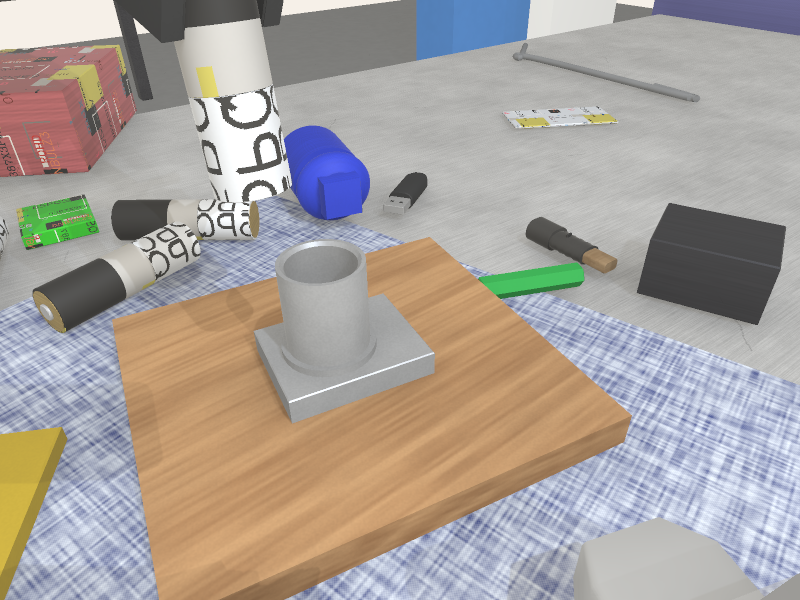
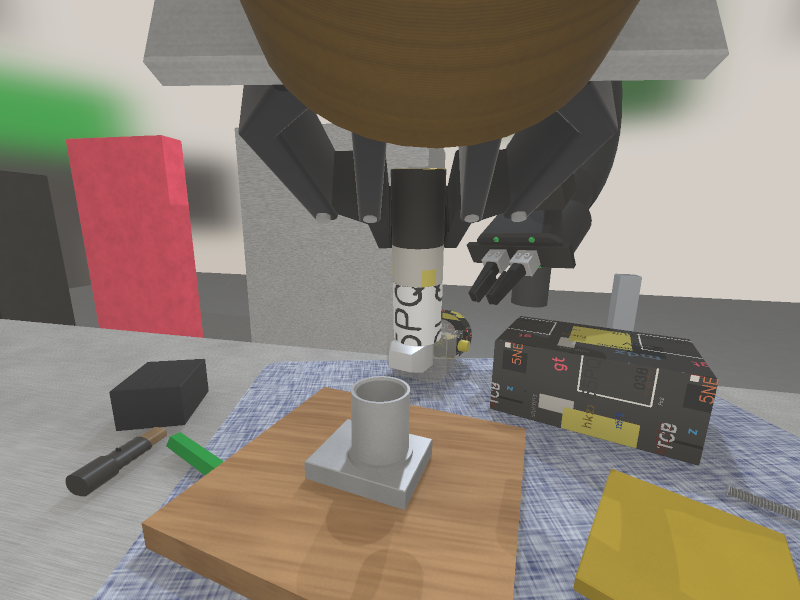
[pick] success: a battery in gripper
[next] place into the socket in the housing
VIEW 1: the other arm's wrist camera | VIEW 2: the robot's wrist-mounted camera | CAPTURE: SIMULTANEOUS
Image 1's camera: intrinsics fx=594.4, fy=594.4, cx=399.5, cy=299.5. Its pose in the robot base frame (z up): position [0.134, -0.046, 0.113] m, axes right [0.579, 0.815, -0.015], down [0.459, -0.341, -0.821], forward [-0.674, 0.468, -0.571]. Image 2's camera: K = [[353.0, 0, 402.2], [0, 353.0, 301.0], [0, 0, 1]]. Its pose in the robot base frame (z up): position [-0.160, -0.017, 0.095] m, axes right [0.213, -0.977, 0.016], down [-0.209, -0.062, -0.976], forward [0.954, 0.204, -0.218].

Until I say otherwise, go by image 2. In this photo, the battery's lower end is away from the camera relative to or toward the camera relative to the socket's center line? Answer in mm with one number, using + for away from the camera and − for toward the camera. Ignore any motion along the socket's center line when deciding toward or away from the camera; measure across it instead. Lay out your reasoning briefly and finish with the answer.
Image 2: lower end at (417, 335), socket at (380, 388)
Image 1: lower end at (253, 190), socket at (320, 261)
Let g be the gap along the axis, d the offset away from image 2's camera, and s the offset to the right in image 2
s ≈ 16.6 mm
In image 2 it looks 22.6 mm out along the axis: 0.9 g + 0.44 d - 0.02 s = 22.6
In image 1 it looks 20.7 mm out along the axis: 0.86 g - 0.4 d - 0.32 s = 20.7
Solving: g = 27.9 mm, d = -5.0 mm
=> -5.0

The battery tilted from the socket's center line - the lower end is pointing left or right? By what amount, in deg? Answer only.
Right, 1°

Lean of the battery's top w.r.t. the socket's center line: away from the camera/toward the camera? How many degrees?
Toward, 8°
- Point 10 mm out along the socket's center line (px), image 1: (317, 232)
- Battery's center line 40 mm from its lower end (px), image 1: (217, 29)
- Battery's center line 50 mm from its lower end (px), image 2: (418, 222)
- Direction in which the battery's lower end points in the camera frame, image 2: [0.01, 0.94, 0.35]
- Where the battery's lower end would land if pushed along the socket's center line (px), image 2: (415, 393)
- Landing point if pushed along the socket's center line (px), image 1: (268, 277)

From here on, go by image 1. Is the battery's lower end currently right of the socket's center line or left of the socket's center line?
Left

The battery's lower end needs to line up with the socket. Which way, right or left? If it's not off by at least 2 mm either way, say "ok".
Right
